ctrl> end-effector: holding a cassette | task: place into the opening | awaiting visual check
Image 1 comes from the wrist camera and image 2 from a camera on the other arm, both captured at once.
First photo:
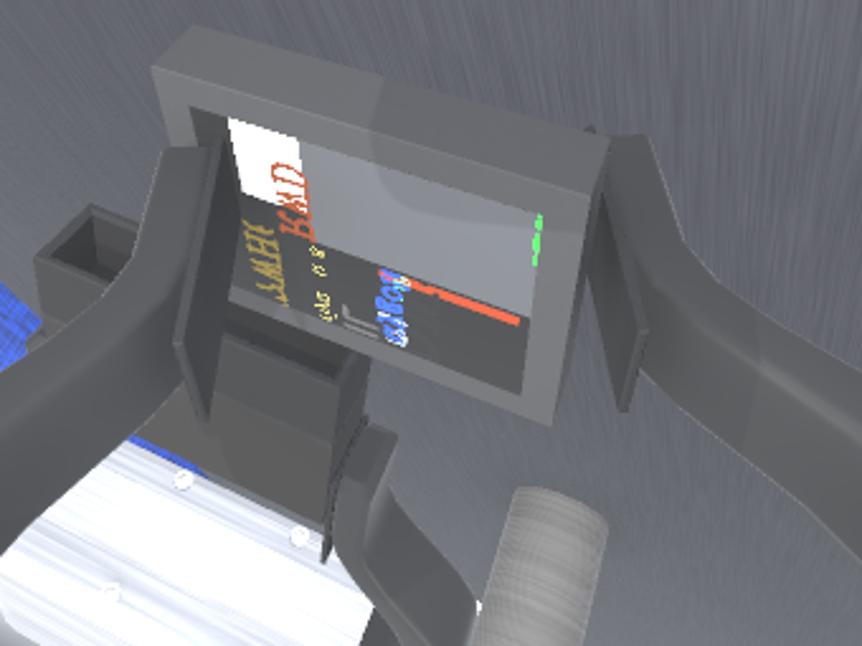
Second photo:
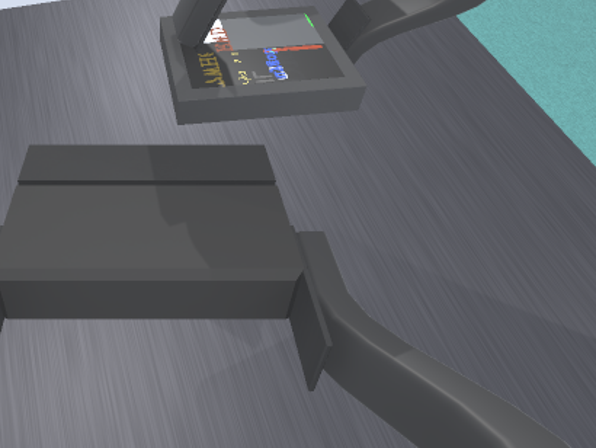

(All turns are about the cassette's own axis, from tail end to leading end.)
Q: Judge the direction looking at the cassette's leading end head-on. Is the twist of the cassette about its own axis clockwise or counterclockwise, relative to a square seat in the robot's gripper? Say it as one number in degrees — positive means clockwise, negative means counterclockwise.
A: -24.6
